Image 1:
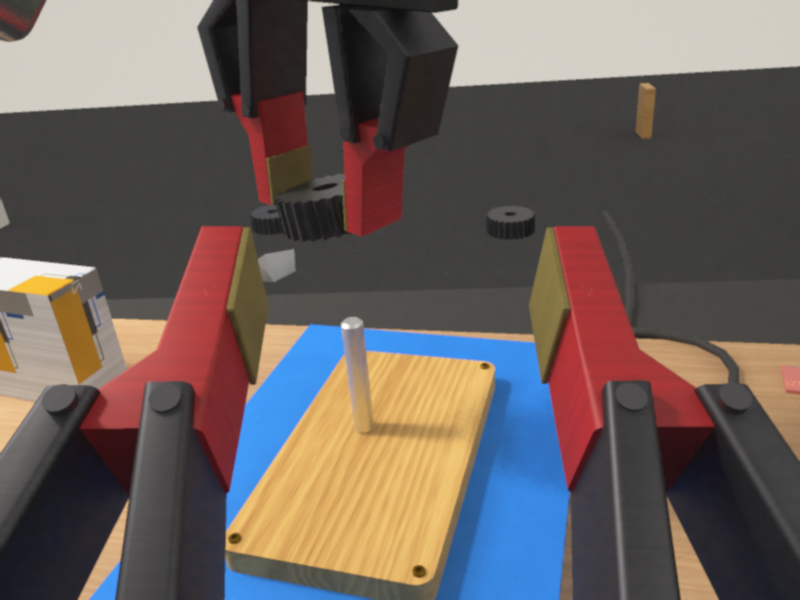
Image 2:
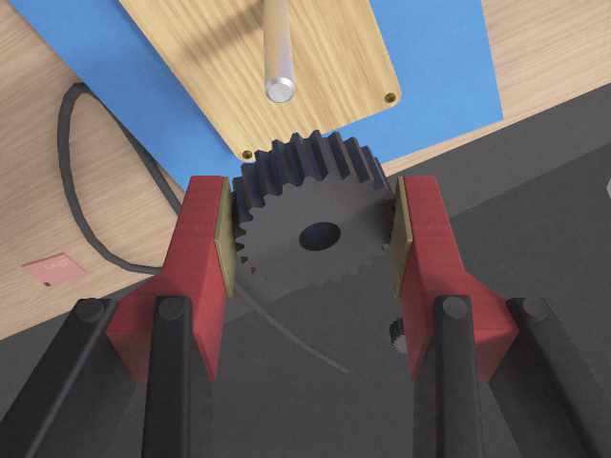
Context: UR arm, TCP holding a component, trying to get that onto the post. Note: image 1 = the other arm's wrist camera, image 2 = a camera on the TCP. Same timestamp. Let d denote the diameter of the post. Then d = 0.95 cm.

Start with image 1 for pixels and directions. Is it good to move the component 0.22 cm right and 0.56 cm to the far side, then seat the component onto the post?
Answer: No. That move goes the wrong way. Swing the component's tail end 6 deg right and 5 deg to the near side, pivoting on its leading end. Move the component 0.22 cm right and 0.56 cm to the near side. Then slide it straight on.
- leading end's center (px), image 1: (334, 223)
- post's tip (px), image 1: (351, 320)
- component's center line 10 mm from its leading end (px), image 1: (328, 200)
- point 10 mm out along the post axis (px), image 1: (349, 300)
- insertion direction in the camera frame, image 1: [0.07, 0.89, 0.45]
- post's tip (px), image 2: (280, 92)
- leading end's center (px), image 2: (307, 193)
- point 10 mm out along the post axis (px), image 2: (281, 112)
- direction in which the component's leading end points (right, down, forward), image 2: [-0.21, -0.73, 0.65]
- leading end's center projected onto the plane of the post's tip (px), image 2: (298, 98)
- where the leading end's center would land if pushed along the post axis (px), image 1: (345, 315)
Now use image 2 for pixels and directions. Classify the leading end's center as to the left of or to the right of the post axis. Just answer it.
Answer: right
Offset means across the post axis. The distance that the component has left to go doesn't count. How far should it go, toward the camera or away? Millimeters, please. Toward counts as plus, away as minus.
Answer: +2.4 mm
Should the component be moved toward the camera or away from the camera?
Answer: toward the camera
